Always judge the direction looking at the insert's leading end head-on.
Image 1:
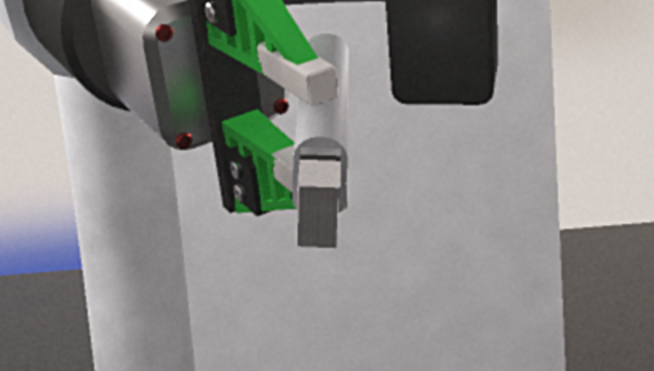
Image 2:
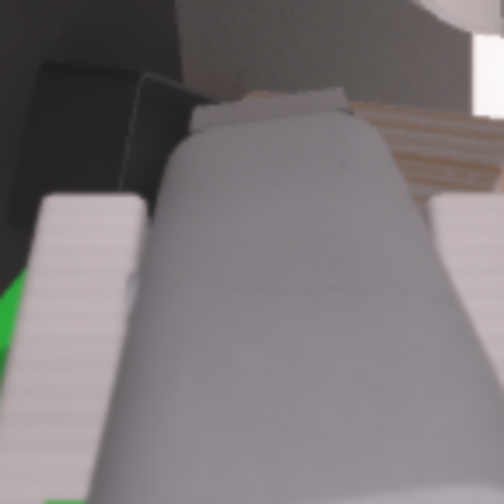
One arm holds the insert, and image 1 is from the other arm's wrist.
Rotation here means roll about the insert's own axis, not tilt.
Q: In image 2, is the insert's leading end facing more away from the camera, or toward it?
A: away
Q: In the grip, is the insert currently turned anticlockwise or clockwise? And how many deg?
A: clockwise, 7.1°
